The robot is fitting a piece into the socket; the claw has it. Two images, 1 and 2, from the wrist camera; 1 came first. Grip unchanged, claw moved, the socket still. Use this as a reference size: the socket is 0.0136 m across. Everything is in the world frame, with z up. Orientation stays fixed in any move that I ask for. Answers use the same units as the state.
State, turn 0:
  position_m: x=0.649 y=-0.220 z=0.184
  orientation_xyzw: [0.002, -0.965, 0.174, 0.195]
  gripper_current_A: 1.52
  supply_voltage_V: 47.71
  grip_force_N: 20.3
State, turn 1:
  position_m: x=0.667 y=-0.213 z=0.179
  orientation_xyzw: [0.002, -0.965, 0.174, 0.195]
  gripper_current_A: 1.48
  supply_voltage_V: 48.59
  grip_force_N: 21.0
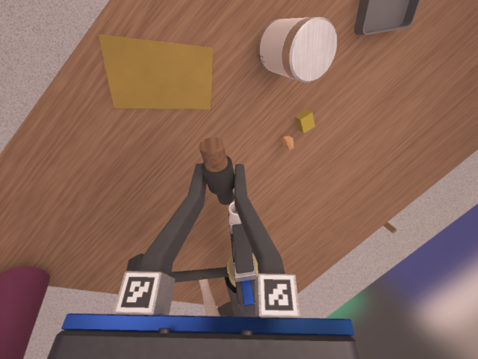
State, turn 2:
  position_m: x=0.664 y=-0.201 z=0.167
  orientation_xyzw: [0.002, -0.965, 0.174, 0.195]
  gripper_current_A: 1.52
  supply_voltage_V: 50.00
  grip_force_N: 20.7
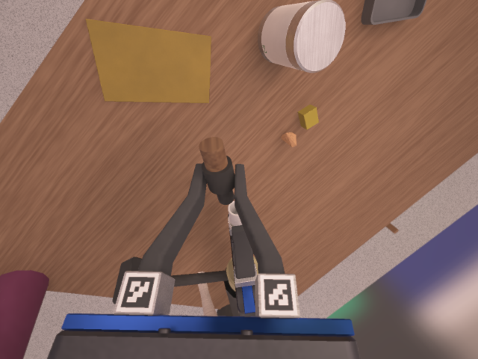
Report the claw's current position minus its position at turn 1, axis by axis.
x=-0.003 y=0.012 z=-0.012

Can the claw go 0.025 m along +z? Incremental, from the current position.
x=0.000 y=0.000 z=0.025

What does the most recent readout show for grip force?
20.7 N
